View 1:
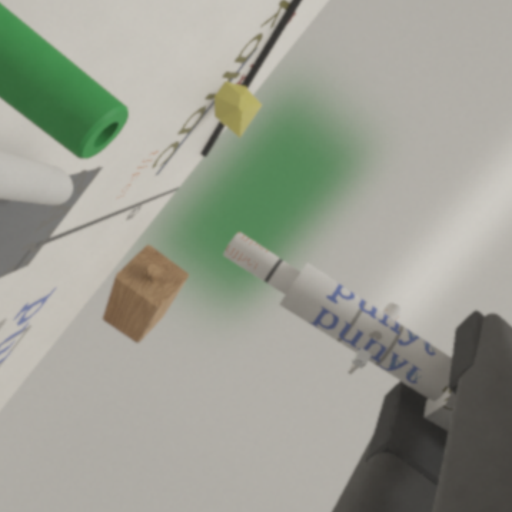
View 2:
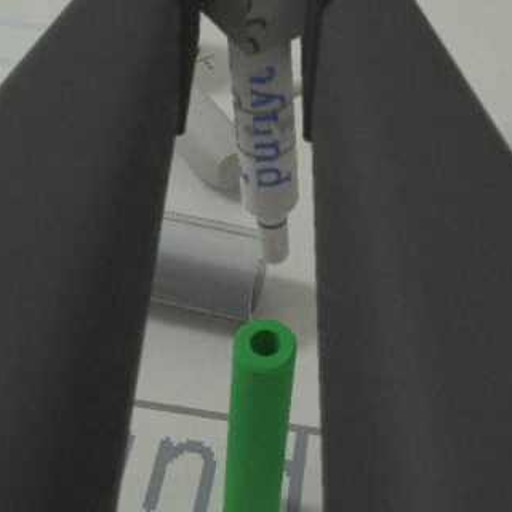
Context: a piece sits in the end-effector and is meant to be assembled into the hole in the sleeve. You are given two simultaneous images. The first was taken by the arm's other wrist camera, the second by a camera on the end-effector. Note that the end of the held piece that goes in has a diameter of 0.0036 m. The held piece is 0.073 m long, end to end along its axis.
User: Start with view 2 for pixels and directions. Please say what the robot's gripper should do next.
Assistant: Tilt the piece's back end 6.7° right, pivoting on its tip. Shift the piece 2 mm to the far side. Then slide it straight in.
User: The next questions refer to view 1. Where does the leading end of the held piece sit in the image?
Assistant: (231, 243)
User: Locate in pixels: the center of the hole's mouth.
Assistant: (106, 134)
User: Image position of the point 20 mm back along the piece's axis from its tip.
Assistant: (365, 330)
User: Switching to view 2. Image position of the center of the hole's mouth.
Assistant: (265, 342)
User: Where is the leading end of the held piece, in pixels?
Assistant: (274, 253)
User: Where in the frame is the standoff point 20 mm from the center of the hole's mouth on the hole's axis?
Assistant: (275, 229)
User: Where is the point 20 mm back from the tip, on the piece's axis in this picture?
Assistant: (264, 121)
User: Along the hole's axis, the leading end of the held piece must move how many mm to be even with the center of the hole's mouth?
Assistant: 18 mm
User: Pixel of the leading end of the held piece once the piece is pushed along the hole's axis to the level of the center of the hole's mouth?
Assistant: (265, 356)
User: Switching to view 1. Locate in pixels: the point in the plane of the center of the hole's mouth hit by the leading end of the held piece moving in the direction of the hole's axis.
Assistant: (96, 137)
